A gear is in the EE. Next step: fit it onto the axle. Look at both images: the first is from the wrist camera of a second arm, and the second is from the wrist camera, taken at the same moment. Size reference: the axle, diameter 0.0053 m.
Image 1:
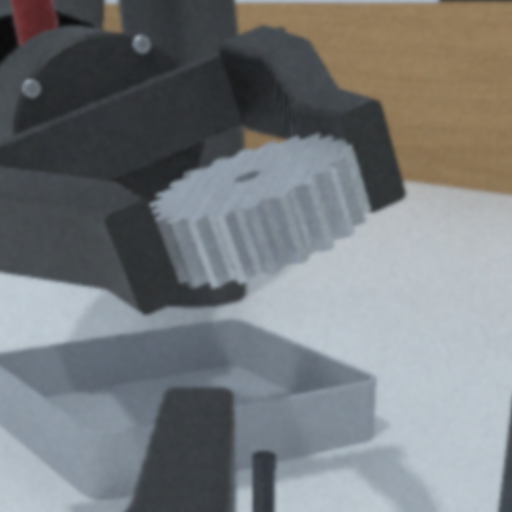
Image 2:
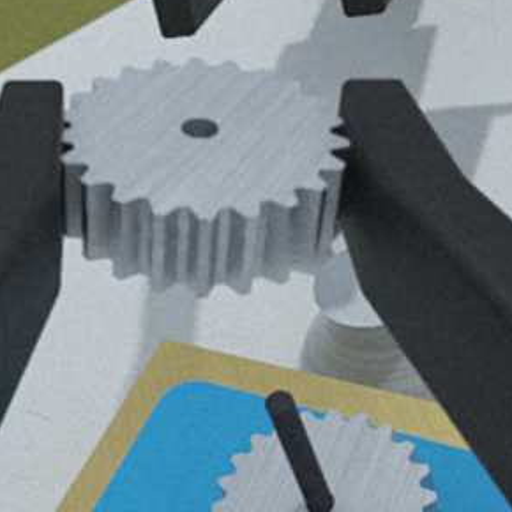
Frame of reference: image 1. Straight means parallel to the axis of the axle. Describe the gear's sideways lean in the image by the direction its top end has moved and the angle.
Left, 18°

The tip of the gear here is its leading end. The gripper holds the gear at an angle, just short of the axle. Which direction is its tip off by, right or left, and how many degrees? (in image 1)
Right, 18 degrees

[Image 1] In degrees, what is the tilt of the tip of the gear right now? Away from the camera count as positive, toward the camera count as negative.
+8°

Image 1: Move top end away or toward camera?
away

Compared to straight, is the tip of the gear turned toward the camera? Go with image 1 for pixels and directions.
No
